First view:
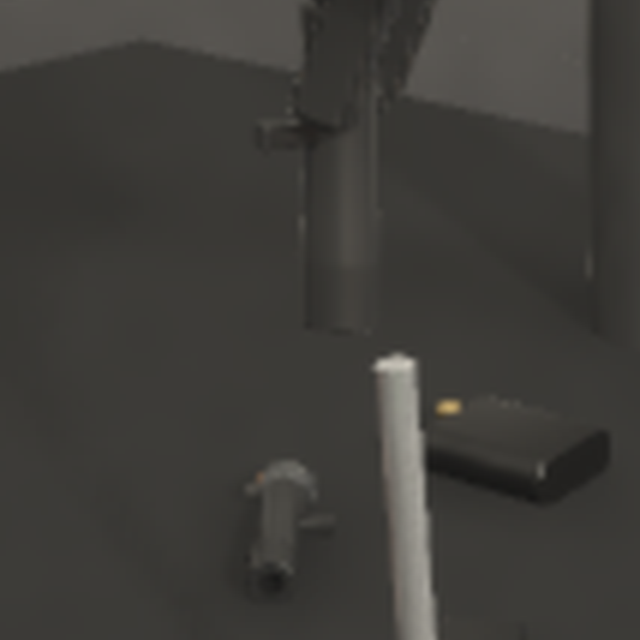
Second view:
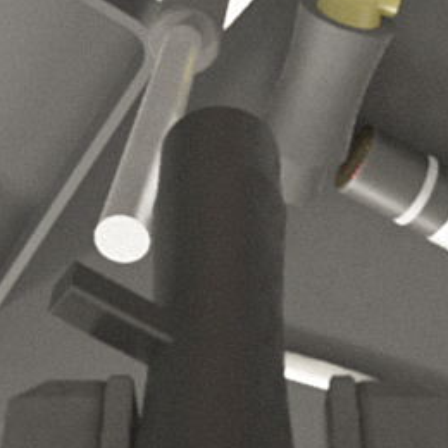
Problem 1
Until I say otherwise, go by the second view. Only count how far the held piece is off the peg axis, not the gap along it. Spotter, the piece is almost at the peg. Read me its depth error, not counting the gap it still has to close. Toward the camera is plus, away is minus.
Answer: +15.8 mm

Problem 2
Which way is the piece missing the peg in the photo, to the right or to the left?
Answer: It's missing it to the right.

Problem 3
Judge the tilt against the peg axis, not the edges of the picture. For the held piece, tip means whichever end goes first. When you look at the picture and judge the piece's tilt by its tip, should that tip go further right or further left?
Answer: The tip should go further right.

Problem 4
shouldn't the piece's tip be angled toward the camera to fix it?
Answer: no

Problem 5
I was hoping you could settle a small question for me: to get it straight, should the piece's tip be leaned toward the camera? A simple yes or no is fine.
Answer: No

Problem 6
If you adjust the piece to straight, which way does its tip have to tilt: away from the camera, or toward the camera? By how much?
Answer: Away from the camera, 3 degrees
